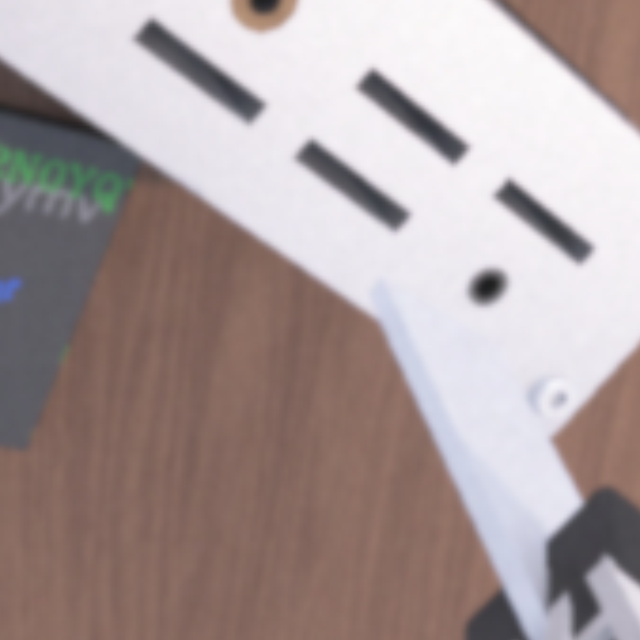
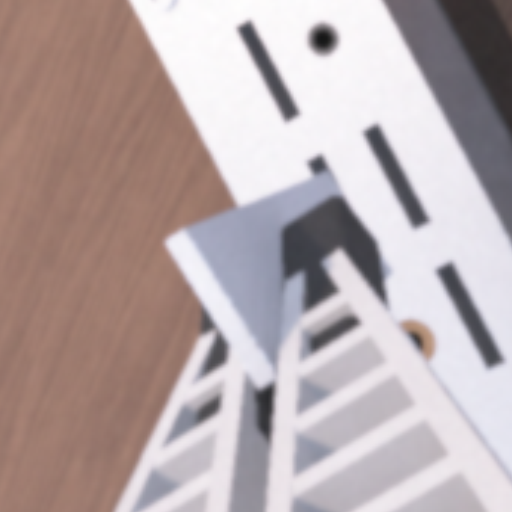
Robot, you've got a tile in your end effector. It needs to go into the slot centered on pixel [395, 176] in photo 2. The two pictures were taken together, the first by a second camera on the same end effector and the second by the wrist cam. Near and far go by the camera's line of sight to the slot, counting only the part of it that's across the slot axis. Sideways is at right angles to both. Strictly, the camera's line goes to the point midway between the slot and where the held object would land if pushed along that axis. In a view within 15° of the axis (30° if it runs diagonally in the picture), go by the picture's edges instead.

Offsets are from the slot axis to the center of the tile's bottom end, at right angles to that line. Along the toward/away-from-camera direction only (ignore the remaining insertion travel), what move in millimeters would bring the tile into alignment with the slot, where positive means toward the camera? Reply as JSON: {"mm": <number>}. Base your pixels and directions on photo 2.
{"mm": -1}
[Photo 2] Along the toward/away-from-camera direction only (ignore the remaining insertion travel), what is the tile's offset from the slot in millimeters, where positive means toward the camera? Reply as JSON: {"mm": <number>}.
{"mm": 1}
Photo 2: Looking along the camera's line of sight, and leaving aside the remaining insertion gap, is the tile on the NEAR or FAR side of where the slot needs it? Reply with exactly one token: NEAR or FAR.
NEAR
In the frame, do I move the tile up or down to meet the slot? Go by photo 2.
up
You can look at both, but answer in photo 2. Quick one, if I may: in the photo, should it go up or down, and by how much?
Up, 4 mm
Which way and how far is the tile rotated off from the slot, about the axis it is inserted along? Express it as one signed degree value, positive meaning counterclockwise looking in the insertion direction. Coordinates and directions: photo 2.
+5°
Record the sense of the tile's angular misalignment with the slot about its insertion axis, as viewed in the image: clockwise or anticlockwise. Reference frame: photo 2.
anticlockwise
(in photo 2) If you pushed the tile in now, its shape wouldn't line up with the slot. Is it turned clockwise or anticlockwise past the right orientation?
It's turned anticlockwise past it.
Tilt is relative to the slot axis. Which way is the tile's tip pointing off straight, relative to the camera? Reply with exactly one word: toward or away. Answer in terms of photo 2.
away
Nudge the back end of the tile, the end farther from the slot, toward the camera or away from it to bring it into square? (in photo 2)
Away from it
